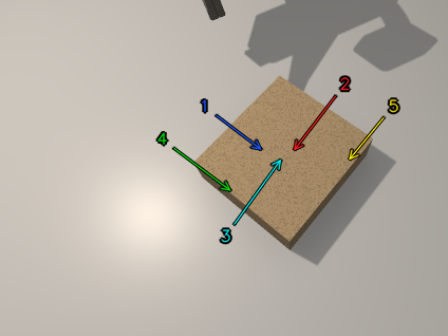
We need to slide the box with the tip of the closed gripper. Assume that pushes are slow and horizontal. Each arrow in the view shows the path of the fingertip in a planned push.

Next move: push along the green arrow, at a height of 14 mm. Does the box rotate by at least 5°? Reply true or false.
true
